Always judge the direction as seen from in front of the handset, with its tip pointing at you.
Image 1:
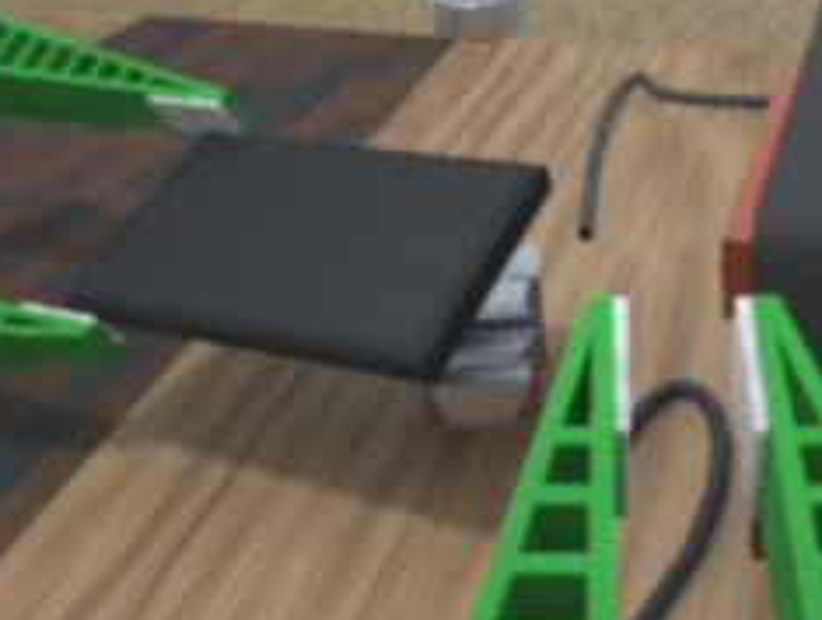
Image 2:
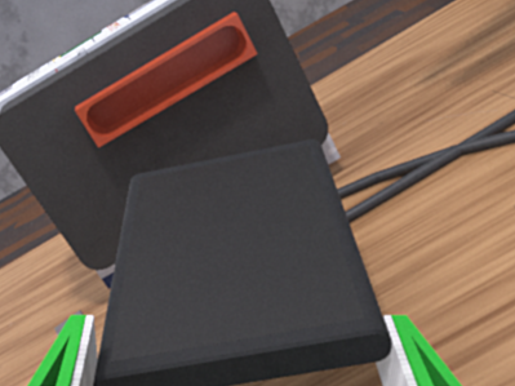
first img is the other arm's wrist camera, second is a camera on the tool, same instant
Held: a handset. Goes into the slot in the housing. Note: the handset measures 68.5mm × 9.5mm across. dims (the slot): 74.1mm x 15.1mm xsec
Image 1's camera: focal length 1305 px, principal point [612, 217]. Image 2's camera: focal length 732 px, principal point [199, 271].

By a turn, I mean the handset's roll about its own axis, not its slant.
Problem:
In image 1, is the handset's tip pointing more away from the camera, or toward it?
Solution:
toward
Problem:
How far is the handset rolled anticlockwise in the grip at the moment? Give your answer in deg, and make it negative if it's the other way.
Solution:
-12
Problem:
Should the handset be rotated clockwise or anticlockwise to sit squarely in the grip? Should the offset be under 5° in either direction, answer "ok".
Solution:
anticlockwise
